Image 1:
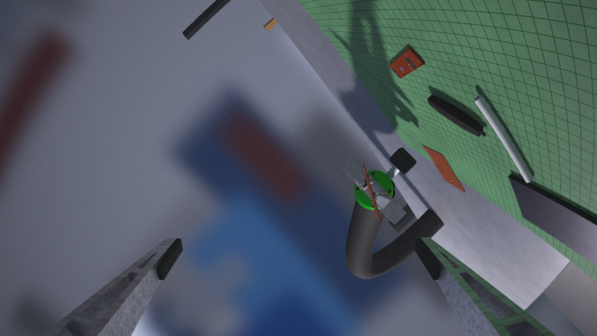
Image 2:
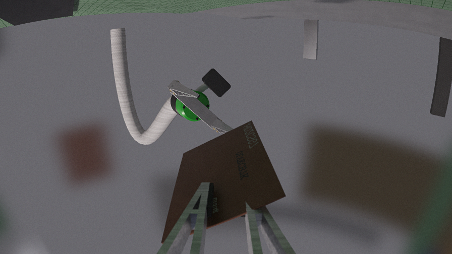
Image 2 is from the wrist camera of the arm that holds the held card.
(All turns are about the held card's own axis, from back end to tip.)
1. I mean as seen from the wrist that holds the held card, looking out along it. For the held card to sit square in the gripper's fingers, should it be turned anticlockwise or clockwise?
clockwise
